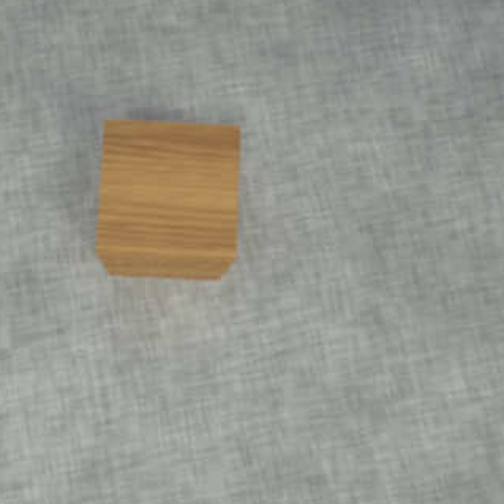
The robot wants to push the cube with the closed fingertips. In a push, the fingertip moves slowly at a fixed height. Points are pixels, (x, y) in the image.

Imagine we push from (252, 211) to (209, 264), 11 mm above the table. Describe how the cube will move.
It slides, and turns clockwise by about 15° (seen from above).
